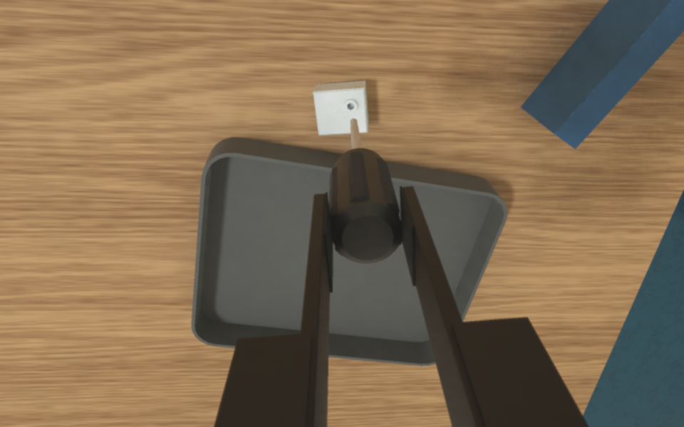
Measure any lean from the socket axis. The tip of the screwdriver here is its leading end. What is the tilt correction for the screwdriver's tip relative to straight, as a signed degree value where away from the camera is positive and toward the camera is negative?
-5°

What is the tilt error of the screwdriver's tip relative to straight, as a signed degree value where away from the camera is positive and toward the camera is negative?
+5°

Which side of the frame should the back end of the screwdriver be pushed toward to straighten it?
Left

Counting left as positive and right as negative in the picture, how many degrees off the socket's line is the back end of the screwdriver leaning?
-4°

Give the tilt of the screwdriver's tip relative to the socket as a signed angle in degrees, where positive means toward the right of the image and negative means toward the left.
-4°

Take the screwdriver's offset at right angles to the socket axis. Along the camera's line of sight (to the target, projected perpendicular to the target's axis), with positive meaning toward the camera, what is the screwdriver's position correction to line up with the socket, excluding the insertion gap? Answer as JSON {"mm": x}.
{"mm": -7.1}

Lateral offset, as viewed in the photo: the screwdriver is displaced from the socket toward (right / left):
Right

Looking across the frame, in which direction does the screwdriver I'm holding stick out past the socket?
To the right.

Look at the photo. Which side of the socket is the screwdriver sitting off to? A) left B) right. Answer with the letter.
B
